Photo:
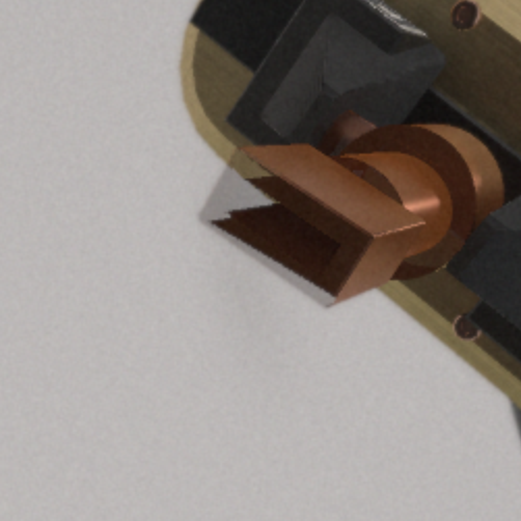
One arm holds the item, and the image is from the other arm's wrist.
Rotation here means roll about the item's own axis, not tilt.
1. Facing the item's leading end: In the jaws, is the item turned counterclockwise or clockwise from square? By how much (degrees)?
5° counterclockwise
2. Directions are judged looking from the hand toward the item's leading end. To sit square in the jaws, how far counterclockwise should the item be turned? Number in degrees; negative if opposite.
+5
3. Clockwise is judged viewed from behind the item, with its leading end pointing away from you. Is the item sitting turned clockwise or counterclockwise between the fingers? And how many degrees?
5° clockwise
